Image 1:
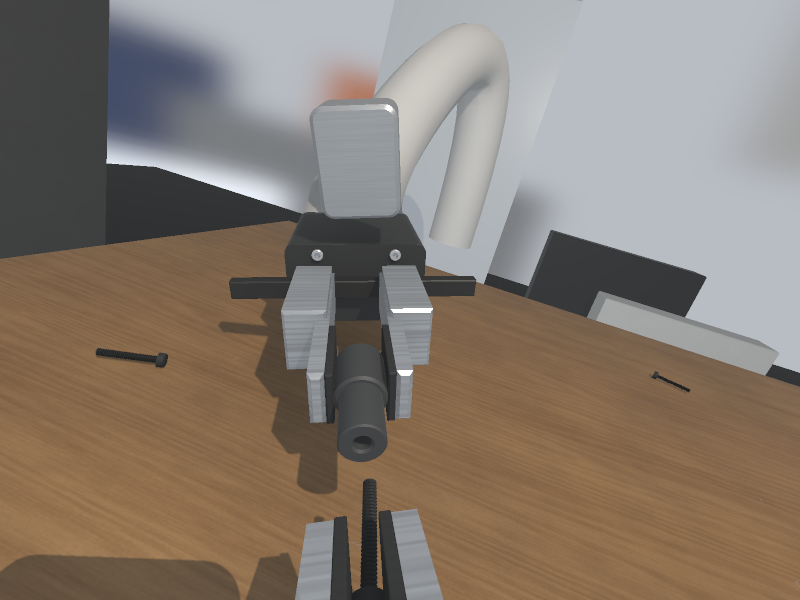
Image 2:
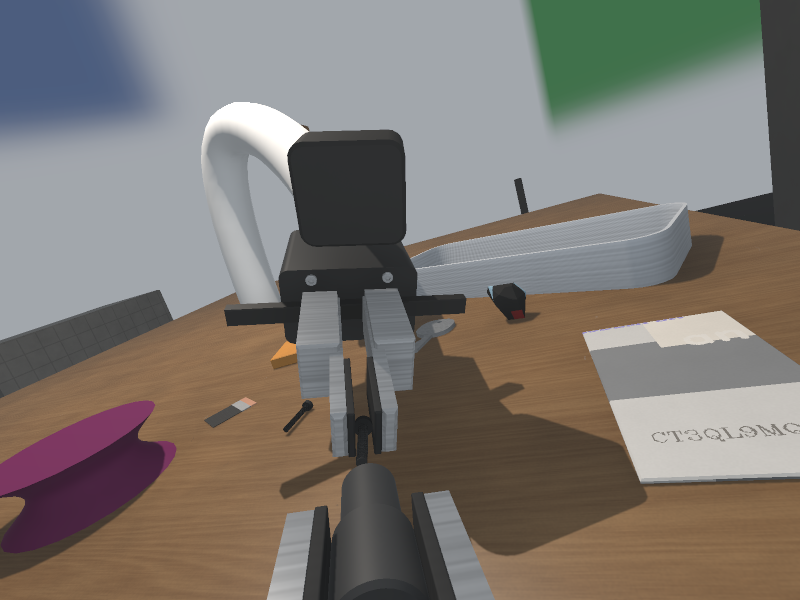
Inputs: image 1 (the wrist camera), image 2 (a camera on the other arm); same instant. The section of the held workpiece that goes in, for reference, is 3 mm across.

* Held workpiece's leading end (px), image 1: (369, 482)
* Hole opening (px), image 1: (362, 444)
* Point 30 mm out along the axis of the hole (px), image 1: (367, 580)
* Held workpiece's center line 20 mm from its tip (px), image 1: (368, 586)
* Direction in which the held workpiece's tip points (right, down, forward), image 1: [-0.06, -0.46, 0.89]
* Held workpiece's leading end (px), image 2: (361, 463)
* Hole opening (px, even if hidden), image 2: (368, 487)
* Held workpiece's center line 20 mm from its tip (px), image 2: (363, 429)
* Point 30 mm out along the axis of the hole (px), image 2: (363, 428)
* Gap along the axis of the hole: 1.06 cm
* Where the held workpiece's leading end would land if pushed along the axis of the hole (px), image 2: (363, 488)
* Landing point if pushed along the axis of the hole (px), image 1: (367, 444)
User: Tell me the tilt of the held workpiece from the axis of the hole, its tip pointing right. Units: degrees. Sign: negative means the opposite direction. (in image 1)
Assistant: 2.9
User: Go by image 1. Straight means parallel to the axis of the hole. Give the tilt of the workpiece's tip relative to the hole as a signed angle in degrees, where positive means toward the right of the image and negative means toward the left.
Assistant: +2.9°
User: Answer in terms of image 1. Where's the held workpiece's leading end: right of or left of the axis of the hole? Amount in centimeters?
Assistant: Right, 0.13 cm
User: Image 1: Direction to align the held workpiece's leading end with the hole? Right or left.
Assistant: Left
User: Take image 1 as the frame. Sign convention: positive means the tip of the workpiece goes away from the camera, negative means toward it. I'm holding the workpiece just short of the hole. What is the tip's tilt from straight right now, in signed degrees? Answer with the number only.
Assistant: -1.6
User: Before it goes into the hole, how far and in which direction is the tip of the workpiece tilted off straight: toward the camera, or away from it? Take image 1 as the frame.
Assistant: 1.6° toward the camera
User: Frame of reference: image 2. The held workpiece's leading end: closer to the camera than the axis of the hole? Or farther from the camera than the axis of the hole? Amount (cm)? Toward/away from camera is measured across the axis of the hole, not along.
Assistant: 0.00 cm
